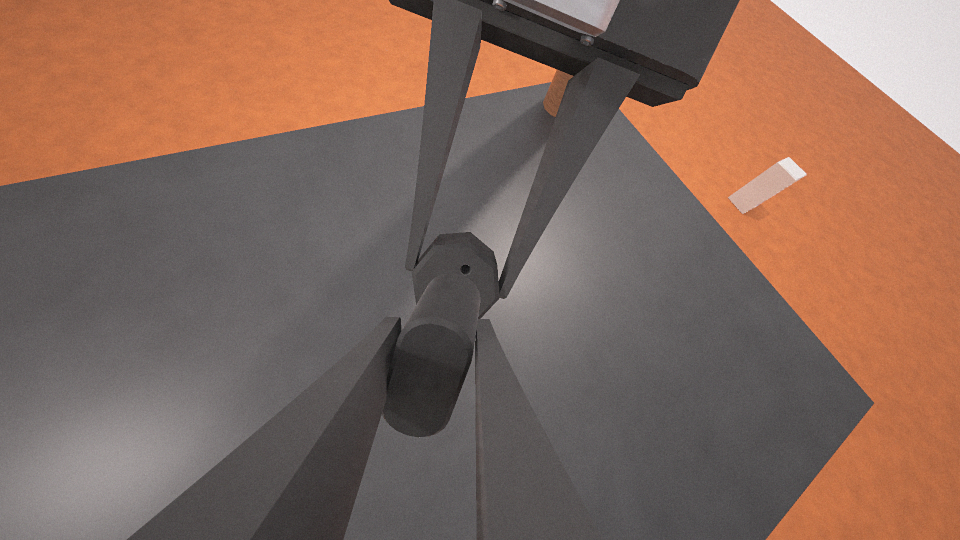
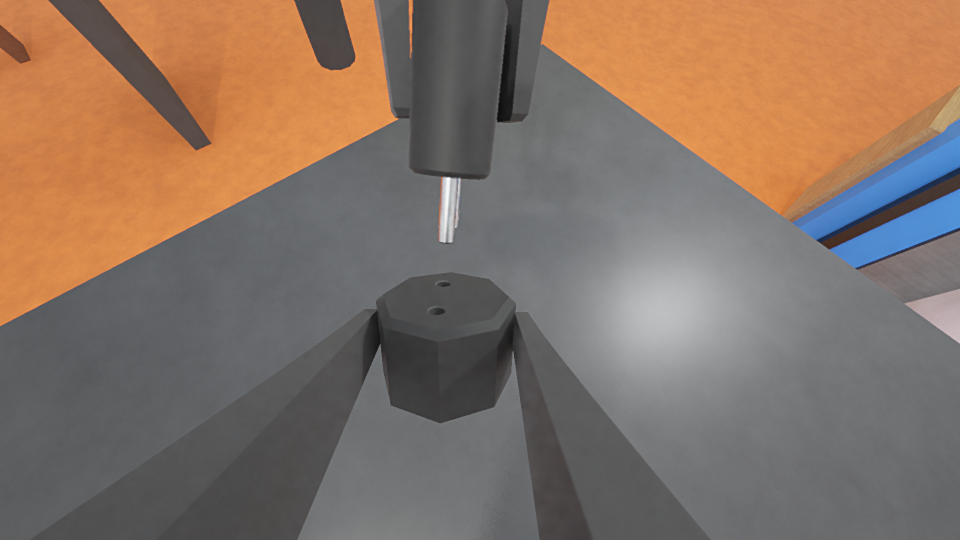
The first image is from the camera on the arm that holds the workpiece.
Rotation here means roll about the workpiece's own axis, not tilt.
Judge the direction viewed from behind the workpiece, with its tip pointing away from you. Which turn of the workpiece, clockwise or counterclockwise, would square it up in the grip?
counterclockwise
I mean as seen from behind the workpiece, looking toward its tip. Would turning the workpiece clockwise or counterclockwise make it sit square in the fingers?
counterclockwise
